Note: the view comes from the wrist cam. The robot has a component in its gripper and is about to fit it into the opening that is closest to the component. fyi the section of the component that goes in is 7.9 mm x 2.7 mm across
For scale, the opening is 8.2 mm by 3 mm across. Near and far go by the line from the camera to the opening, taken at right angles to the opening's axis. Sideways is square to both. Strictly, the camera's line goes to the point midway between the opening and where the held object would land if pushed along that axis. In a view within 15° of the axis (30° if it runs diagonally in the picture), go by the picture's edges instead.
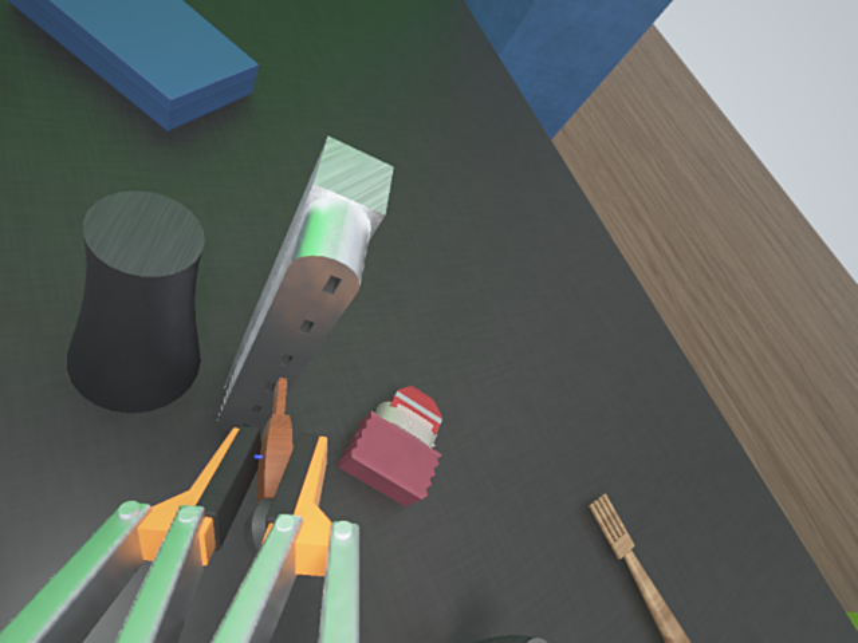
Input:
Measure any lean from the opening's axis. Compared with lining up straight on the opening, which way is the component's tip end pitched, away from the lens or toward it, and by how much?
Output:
Toward the lens, 3°
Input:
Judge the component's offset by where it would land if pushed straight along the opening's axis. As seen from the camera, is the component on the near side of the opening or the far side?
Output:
near
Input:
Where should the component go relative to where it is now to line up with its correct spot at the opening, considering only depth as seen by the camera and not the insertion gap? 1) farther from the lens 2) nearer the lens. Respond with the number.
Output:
1
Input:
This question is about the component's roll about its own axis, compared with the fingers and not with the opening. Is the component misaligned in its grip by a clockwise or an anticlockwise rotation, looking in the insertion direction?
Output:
Clockwise
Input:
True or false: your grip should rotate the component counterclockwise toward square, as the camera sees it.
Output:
True
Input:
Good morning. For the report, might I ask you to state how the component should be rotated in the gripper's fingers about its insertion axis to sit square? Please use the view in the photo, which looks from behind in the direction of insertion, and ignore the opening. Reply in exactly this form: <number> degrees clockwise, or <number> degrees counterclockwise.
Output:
21 degrees counterclockwise
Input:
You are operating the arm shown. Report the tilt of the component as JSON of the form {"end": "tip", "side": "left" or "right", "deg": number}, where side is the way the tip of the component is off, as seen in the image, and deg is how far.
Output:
{"end": "tip", "side": "left", "deg": 9}
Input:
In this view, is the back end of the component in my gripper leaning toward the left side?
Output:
No
